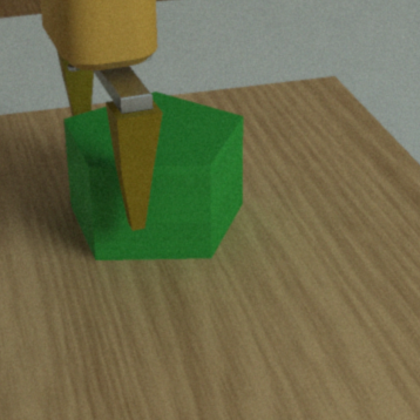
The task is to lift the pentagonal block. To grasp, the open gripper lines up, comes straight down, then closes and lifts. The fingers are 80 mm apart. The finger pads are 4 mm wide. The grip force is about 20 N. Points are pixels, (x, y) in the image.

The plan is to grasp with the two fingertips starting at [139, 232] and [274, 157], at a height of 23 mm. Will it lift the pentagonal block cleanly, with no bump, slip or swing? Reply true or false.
false
